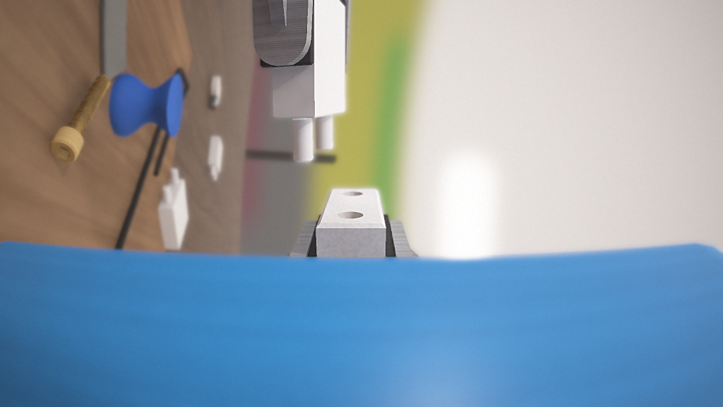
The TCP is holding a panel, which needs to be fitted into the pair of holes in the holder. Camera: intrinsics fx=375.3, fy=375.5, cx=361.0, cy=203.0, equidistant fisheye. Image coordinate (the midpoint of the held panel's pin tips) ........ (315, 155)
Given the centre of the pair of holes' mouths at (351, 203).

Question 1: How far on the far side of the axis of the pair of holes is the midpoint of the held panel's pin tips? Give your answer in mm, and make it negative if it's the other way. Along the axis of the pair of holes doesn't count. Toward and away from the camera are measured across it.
+12.6
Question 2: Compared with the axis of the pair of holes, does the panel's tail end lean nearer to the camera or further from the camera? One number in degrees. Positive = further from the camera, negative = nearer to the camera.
-2
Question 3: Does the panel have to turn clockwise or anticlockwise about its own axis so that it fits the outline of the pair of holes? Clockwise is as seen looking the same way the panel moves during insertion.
anticlockwise
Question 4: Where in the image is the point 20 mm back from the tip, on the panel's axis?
(313, 79)
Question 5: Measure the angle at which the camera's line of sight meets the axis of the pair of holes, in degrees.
76°
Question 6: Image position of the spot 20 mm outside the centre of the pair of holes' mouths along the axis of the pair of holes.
(351, 118)
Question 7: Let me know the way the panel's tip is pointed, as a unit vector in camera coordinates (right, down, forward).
[0.00, 0.96, 0.27]
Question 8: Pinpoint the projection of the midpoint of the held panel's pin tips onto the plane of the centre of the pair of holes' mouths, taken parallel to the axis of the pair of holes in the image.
(316, 192)
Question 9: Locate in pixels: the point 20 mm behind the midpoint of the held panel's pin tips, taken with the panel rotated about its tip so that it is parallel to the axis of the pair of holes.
(314, 79)
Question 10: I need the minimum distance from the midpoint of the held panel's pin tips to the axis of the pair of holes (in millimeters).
15.5 mm
